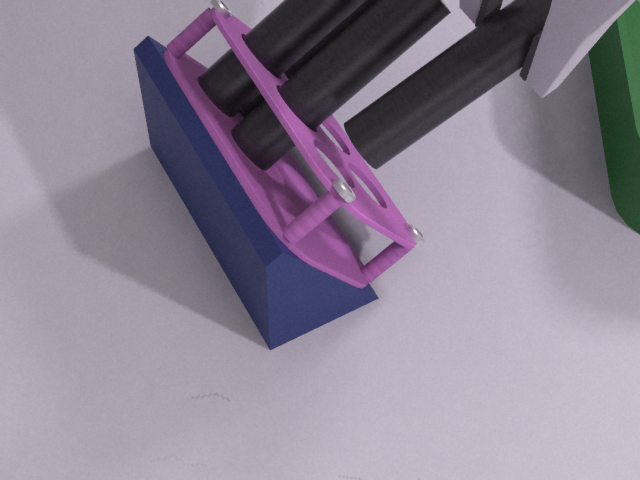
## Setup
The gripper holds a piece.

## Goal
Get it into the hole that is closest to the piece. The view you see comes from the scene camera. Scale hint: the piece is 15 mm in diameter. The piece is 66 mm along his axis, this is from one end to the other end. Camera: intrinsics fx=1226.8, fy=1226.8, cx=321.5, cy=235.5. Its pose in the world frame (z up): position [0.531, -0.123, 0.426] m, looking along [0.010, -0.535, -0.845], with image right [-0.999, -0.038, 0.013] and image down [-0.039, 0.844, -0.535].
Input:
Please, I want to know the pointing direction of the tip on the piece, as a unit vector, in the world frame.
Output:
[0.77, 0.36, -0.53]
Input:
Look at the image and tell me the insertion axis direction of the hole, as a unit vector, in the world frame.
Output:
[0.73, 0.44, -0.53]
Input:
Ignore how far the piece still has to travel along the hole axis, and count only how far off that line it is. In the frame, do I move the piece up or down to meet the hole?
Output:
up
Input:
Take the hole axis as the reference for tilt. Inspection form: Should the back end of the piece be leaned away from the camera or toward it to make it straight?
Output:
The back end should be leaned 2° away from the camera.
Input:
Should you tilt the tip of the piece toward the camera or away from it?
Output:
toward
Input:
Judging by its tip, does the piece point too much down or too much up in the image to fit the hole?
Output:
up
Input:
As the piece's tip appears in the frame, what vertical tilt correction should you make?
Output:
Tip tilted down
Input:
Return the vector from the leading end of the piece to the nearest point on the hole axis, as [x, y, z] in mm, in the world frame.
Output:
[0.7, -0.2, 0.9]
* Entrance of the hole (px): [334, 163]
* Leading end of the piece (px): [360, 146]
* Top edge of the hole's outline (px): [313, 139]
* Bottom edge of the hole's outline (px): [354, 187]
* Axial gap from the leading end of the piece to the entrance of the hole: 8 mm
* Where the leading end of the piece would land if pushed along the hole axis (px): [336, 166]
